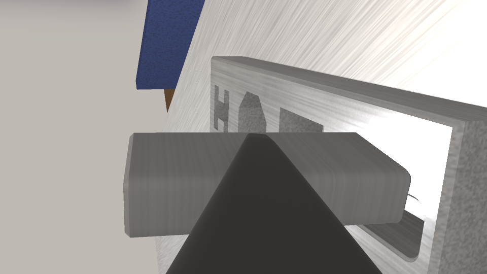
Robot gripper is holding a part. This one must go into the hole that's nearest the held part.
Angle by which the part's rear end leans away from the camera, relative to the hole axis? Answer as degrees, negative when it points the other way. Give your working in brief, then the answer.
If it were straight, the part would be seen about 52° from end-on
It's seen about 59° from end-on
Its rear end leans 59 - 52 = 7° farther from the camera, so its tip points closer to the camera
Answer: 7
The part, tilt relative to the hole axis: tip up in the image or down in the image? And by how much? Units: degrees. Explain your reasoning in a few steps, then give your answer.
Tip at (377, 173)
50 mm back along its center line: (215, 177)
If it were straight, that would be at (221, 190)
The difference has a component of 15.7 px up in the image
At about 3.71 px/mm, that's 15.7 / 3.71 = 4.2 mm
Its rear end leans asin(4.2 / 50) = 5° that way, so its tip points down in the image
Answer: Down, 5°
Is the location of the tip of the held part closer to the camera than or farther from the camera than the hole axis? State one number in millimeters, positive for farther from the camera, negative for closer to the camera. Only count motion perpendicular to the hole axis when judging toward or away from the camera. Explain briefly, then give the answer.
Tip at (377, 173), hole at (376, 208)
Gap along the axis ≈ 3.8 mm
Pushed straight in, it lands at (387, 172)
Its miss has a component of 17.1 px closer to the camera
Scale that way ≈ 2.07 px/mm
Offset = 17.1 / 2.07 = 8.3 mm
Answer: -8.3
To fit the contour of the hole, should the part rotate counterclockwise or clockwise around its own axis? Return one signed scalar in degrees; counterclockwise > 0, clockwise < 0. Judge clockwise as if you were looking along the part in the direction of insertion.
5
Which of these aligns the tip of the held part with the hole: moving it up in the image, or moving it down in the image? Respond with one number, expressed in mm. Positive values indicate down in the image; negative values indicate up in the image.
10.9
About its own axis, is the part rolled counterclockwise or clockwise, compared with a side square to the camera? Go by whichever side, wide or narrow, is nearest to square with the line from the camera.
Clockwise
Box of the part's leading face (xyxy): [350, 134, 412, 220]
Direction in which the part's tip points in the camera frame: [0.98, 0.00, 0.22]
